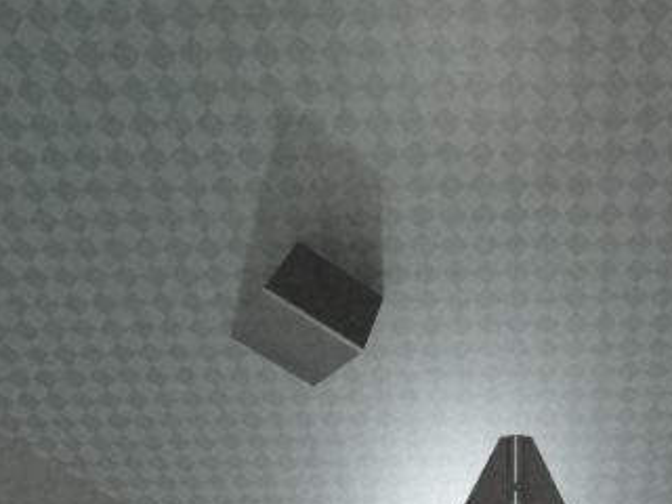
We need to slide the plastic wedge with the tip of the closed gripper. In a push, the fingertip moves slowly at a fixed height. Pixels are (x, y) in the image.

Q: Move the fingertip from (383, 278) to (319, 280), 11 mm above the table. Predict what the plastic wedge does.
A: It slides, and turns counterclockwise by about 20° (seen from above).
